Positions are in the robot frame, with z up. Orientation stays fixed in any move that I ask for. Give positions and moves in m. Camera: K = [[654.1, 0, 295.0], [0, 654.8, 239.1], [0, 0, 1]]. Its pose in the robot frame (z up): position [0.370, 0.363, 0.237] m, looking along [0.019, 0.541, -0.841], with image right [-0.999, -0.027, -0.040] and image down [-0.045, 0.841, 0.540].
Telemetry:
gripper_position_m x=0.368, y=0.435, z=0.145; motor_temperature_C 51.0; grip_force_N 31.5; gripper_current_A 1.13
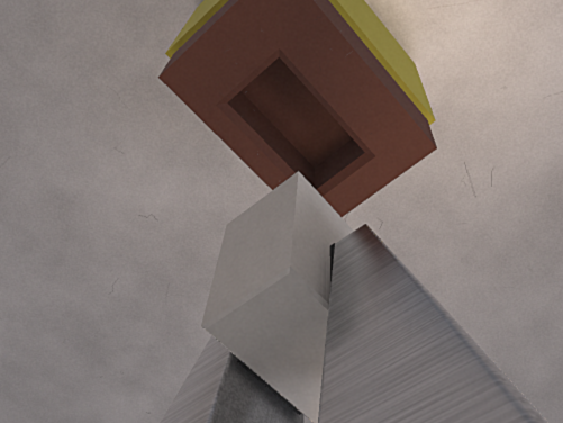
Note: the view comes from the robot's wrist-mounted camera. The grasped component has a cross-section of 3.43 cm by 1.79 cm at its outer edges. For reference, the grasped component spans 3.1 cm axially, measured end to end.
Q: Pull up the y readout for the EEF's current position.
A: 0.435 m
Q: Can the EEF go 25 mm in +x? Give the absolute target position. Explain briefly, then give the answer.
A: Now at x=0.368, y=0.435, z=0.145
Move by x=0.025, y=0.000, z=0.000
x: 0.368 + 0.025 = 0.393
y: 0.435 + 0.000 = 0.435
z: 0.145 + 0.000 = 0.145
Answer: x=0.393, y=0.435, z=0.145
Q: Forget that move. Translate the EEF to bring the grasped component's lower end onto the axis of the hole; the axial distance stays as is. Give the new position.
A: x=0.375, y=0.433, z=0.145
